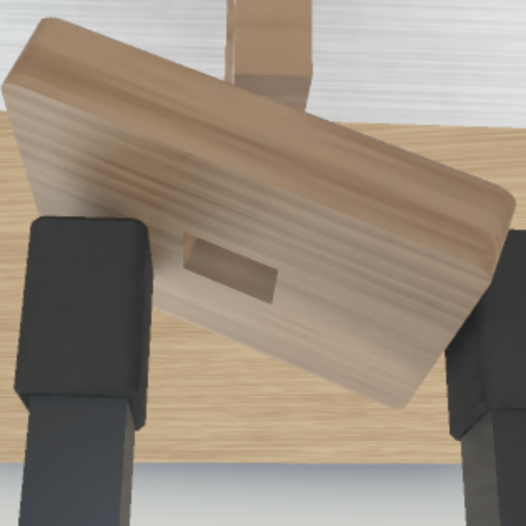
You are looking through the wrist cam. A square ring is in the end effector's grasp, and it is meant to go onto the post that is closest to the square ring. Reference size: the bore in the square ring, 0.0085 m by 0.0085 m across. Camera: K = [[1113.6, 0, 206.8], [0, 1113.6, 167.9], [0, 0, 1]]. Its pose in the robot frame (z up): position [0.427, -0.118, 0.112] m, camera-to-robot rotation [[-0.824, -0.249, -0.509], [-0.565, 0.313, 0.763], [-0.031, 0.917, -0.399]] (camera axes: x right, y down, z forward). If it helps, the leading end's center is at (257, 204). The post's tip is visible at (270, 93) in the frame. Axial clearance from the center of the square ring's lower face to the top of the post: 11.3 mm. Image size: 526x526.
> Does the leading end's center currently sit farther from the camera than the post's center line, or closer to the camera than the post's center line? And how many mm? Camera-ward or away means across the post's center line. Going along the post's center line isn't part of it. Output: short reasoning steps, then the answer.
Leading end at (257, 204), post at (270, 93)
Gap along the axis ≈ 11.3 mm
Pushed straight on, it lands at (259, 90)
Its miss has a component of 2.8 px closer to the camera
Scale that way ≈ 5.03 px/mm
Offset = 2.8 / 5.03 = 0.6 mm
Answer: 0.6 mm closer
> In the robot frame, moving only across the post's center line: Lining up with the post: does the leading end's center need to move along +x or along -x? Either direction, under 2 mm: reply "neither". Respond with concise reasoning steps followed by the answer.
Move right ≈ 1.0 mm, along [-0.80, -0.60, 0.00]
Move farther from the camera ≈ 0.5 mm, along [-0.60, 0.80, 0.00]
x: 1.0 × -0.8 + 0.5 × -0.6 = -1.1 mm
Answer: neither
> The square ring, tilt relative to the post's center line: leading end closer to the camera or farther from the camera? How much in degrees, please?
4° farther
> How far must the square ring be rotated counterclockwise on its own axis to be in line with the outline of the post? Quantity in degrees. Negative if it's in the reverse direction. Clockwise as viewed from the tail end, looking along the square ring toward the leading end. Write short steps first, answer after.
Across its leading end, its midline runs from (64, 127) to (464, 287)
Matched to the post, that would run from (63, 126) to (463, 288)
So it's rolled about 1° counterclockwise
Answer: -1
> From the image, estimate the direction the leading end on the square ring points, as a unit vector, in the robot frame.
[-0.33, -0.17, -0.93]
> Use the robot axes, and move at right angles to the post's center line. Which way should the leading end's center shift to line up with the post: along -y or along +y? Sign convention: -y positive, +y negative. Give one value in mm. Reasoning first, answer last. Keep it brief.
Move right ≈ 1.0 mm, along [-0.80, -0.60, 0.00]
Move farther from the camera ≈ 0.5 mm, along [-0.60, 0.80, 0.00]
y: 1.0 × -0.6 + 0.5 × 0.8 = -0.2 mm
Answer: 0.2
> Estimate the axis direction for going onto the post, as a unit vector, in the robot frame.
[0.00, 0.00, -1.00]
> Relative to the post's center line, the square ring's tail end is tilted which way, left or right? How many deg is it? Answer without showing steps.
22° left
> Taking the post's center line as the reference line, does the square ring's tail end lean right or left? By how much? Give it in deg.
22° left
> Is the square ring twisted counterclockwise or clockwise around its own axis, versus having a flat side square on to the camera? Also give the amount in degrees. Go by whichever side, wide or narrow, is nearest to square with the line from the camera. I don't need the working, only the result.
7° counterclockwise
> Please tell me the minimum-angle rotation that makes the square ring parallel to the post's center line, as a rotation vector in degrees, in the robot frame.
[10, -20, 0]
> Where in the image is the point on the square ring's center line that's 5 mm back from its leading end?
(235, 253)
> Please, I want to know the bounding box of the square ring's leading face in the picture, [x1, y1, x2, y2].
[38, 8, 524, 352]
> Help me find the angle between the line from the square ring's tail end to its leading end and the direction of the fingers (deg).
22
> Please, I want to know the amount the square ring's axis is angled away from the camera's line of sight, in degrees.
66
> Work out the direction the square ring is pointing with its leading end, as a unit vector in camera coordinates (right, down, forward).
[0.40, -0.82, 0.41]
